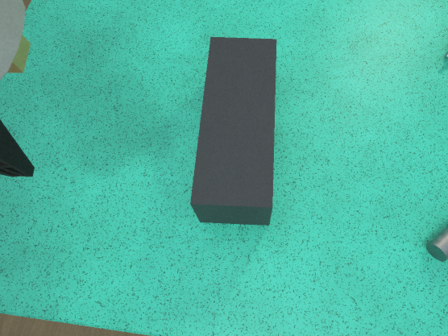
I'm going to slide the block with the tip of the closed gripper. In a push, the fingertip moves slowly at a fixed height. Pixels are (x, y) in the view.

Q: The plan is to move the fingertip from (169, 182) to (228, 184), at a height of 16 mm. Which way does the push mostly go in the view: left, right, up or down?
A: right

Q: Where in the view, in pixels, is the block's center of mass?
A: (239, 128)

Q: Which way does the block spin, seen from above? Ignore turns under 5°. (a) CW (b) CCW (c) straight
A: b
